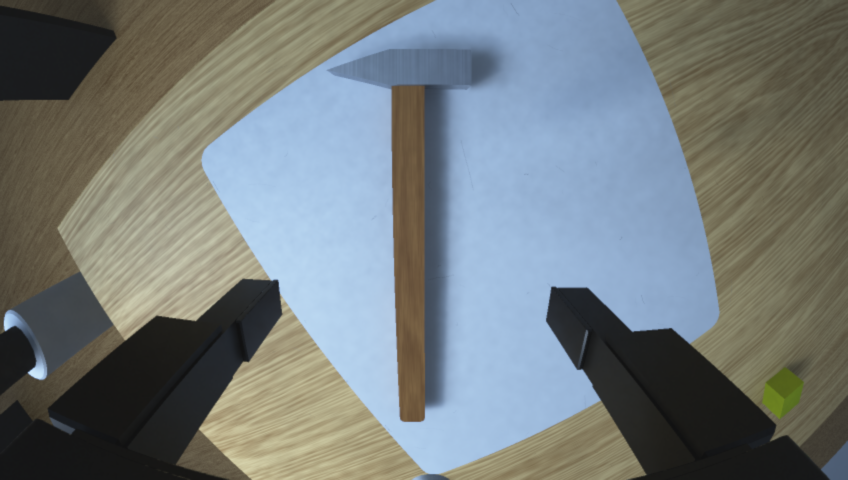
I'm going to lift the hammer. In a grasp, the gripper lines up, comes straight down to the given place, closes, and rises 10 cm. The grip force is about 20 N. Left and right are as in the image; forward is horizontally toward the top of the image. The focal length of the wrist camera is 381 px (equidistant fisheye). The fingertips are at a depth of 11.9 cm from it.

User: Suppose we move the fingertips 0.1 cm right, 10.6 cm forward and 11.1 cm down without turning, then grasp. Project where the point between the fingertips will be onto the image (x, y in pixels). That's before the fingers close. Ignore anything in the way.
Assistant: (418, 43)

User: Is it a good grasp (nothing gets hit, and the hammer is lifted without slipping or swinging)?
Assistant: No

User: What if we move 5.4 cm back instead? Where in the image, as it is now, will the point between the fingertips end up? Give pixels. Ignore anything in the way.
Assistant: (416, 428)

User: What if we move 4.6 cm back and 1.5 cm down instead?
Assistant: (416, 390)

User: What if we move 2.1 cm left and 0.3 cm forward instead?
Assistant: (349, 292)

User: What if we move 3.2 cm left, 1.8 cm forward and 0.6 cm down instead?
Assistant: (315, 243)

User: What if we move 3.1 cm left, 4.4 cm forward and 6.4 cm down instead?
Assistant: (348, 153)

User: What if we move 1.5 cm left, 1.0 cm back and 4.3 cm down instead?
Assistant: (380, 281)

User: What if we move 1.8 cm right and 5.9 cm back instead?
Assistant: (461, 436)
